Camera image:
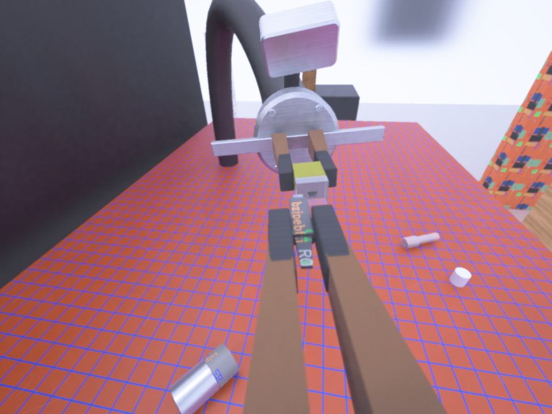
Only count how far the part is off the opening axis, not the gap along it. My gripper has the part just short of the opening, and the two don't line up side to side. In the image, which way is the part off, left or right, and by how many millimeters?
Left, 6.9 mm
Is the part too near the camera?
Yes
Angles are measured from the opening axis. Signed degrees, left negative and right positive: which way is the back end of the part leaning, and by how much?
-2°
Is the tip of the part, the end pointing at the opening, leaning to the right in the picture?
Yes
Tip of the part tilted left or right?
Right
